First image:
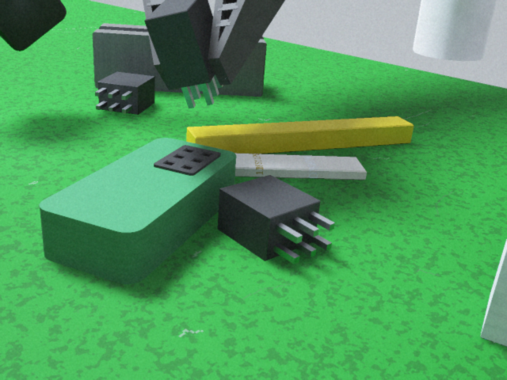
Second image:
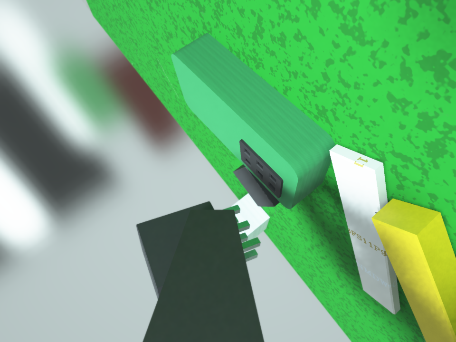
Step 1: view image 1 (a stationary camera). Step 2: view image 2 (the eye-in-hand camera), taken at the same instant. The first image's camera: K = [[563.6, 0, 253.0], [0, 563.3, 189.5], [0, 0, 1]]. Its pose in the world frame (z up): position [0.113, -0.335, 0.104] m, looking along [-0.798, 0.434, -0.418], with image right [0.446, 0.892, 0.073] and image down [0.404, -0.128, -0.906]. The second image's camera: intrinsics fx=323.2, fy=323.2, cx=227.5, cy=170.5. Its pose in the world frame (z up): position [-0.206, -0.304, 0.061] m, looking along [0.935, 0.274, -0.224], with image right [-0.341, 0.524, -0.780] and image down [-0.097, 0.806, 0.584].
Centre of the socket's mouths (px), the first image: [188, 158]
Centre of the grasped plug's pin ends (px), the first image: [206, 96]
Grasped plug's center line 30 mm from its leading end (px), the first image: [182, 25]
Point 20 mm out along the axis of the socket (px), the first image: [189, 109]
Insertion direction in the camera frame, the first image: [-0.07, 0.91, 0.42]
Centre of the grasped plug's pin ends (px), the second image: [247, 230]
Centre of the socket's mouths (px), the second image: [259, 169]
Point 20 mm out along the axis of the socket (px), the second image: [222, 198]
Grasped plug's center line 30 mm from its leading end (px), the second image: [171, 258]
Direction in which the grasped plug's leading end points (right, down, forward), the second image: [0.90, -0.26, 0.33]
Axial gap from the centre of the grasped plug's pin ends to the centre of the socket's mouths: 0.0211 m
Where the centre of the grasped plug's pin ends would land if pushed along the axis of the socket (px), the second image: [288, 197]
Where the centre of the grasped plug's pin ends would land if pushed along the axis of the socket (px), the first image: [204, 144]
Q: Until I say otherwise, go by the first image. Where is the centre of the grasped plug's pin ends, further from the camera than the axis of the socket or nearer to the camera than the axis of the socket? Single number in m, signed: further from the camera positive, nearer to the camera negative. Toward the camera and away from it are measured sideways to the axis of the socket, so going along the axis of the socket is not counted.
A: 0.0160
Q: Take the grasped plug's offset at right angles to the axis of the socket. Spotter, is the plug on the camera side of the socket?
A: No
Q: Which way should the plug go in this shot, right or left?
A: It should go left.
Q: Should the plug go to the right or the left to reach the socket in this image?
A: The left
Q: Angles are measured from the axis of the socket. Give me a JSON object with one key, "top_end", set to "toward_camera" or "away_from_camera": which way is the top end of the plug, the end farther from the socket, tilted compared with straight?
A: {"top_end": "toward_camera"}
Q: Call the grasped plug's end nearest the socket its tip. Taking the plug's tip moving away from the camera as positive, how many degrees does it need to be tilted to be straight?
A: -6°
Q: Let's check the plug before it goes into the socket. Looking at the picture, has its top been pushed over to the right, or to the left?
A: Left
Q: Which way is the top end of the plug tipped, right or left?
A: It's tipped left.
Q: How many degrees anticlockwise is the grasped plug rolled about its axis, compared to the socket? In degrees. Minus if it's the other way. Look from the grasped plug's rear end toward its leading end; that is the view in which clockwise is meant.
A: 11
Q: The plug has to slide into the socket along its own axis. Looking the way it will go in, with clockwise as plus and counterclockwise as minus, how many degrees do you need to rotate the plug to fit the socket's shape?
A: +11°
